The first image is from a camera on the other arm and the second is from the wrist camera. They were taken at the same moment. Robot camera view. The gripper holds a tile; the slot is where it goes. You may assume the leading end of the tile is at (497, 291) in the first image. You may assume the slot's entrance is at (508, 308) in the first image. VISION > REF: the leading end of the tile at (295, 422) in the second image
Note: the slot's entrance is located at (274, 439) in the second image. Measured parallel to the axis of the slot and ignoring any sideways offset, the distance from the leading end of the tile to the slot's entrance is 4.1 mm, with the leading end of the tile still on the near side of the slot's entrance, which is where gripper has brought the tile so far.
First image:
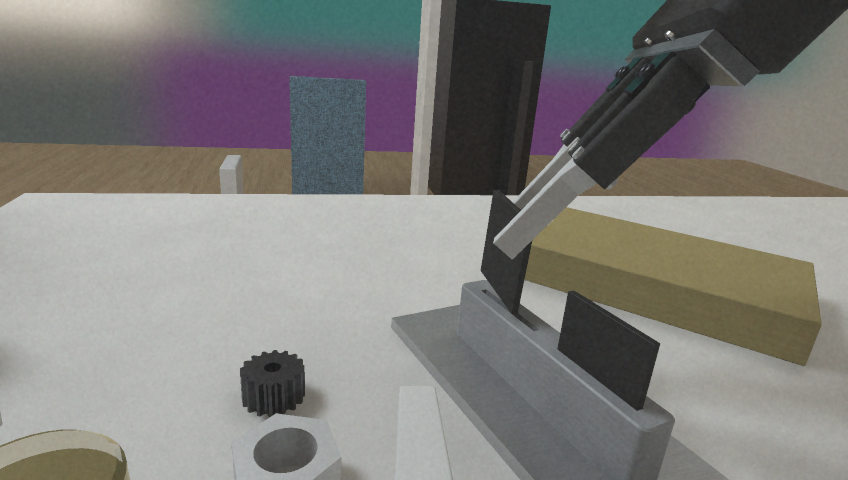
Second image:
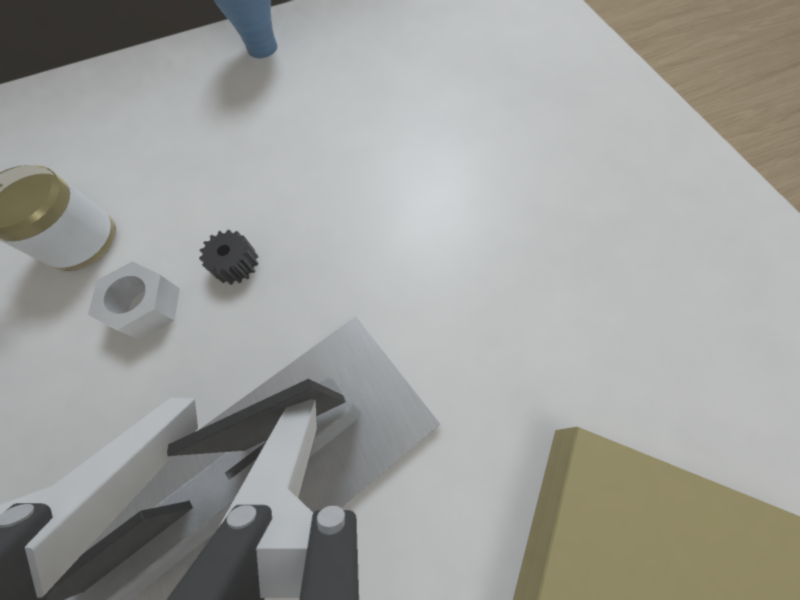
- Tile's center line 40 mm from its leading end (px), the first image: (512, 210)
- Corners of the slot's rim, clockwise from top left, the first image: (480, 290), (486, 289), (540, 329), (534, 331)
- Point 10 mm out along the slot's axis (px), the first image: (511, 289)
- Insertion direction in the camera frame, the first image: [-0.07, 0.93, 0.37]
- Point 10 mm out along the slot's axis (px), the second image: (264, 438)
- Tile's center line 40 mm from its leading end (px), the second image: (243, 417)
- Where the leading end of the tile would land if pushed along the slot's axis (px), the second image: (298, 423)
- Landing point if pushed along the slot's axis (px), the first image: (496, 298)
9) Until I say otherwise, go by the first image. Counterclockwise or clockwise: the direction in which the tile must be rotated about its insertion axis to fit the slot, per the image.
counterclockwise
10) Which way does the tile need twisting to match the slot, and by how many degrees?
Counterclockwise, 13°
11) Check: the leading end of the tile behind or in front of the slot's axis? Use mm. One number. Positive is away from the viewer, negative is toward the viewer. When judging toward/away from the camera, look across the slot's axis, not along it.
8.1
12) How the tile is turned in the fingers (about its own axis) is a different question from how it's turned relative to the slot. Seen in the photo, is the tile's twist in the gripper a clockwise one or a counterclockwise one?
It's a counterclockwise twist.
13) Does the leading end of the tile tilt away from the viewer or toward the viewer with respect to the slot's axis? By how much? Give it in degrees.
Away, 2 deg
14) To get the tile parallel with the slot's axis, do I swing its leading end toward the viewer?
Yes
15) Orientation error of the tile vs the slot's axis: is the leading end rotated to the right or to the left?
Left
